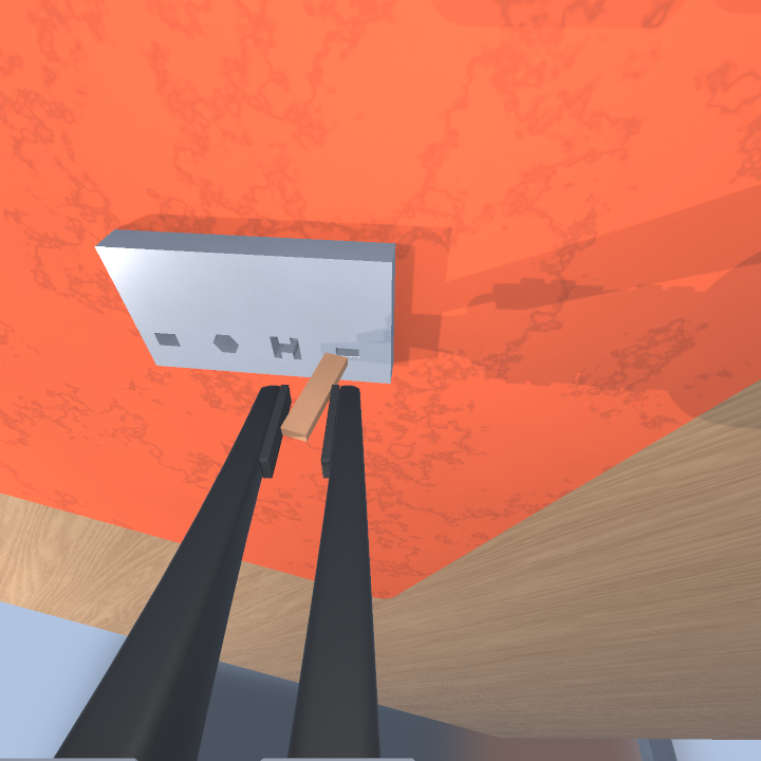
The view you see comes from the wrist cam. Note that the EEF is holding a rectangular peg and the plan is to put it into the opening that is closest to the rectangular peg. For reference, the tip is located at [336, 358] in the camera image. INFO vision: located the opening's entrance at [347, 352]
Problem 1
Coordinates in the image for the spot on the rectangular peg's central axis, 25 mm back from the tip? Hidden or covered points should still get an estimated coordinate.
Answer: [301, 420]
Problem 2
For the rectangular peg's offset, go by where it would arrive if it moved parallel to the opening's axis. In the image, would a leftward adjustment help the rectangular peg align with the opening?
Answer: No
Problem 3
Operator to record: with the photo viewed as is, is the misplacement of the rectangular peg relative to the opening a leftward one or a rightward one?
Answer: Leftward
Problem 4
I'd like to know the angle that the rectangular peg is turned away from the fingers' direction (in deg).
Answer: 20°
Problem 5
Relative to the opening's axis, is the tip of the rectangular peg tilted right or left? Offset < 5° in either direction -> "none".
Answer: right
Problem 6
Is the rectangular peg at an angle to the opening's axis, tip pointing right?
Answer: yes
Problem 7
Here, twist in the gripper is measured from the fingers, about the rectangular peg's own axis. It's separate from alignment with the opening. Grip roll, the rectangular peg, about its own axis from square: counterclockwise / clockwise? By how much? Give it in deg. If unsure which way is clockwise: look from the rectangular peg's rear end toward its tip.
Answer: clockwise, 2°
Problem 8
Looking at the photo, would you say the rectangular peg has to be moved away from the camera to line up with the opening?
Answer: Yes
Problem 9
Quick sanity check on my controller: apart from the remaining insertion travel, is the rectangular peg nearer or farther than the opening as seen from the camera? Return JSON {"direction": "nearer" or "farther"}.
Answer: {"direction": "nearer"}
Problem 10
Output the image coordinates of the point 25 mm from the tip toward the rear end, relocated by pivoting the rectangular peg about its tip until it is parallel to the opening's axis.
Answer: [319, 423]
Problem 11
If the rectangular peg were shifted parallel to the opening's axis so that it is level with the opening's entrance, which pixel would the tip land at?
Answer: [340, 344]
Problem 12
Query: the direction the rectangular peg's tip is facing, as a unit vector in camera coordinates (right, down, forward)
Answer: [0.30, -0.69, 0.66]
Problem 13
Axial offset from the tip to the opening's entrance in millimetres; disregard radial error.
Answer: 7 mm
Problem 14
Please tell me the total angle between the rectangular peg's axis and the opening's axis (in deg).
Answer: 11°
